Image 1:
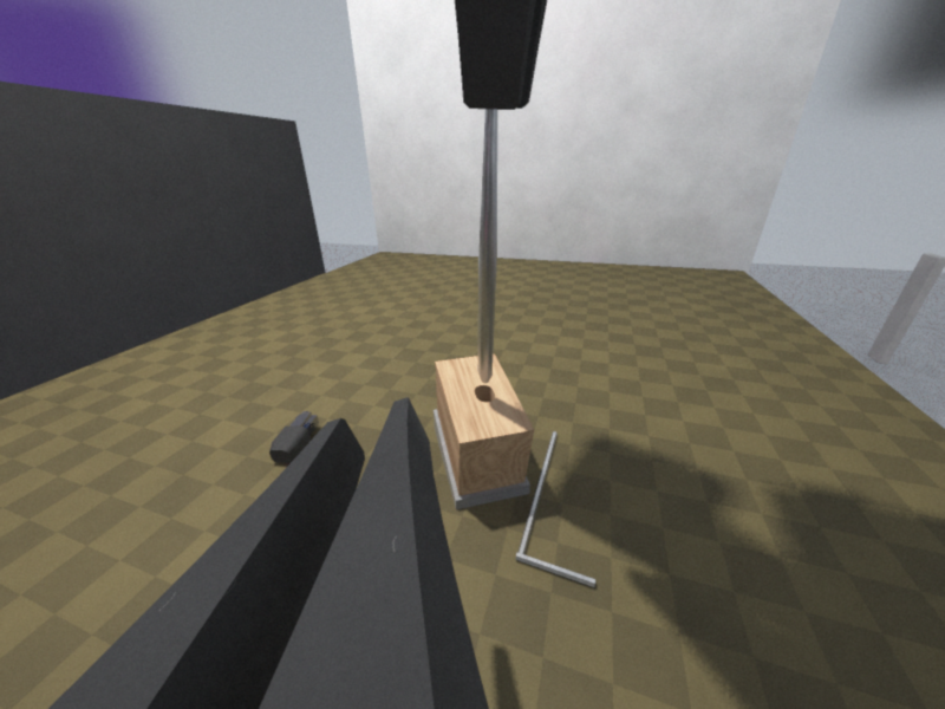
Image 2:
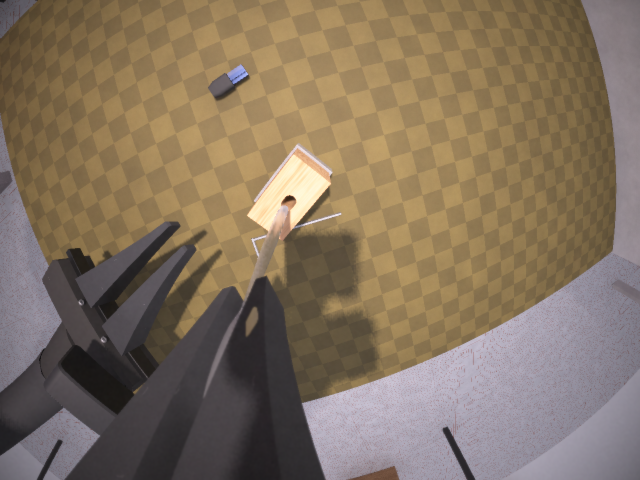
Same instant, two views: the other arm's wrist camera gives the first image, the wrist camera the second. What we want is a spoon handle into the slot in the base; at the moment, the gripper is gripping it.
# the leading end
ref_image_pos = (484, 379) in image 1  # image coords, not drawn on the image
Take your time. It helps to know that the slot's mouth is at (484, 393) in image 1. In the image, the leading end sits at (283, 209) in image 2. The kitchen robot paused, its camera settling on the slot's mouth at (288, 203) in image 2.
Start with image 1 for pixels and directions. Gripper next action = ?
Shift the spoon handle 0.0028 m to the far side. Then push it straight in.
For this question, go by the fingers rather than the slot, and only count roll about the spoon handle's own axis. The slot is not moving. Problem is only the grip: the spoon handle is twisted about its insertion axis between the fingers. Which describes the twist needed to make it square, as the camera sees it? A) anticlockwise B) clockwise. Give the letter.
B
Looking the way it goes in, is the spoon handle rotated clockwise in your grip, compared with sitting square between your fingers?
No
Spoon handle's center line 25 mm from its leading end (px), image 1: (485, 333)
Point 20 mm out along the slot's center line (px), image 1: (486, 360)
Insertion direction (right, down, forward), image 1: [-0.01, 0.81, 0.59]
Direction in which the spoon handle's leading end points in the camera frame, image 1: [0.01, 0.82, 0.58]
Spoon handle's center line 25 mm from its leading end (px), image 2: (278, 221)
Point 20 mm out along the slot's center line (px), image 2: (285, 212)
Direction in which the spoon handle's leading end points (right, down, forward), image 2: [0.00, -0.39, 0.92]
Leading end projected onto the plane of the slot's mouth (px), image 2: (285, 204)
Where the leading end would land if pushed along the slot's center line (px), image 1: (483, 397)
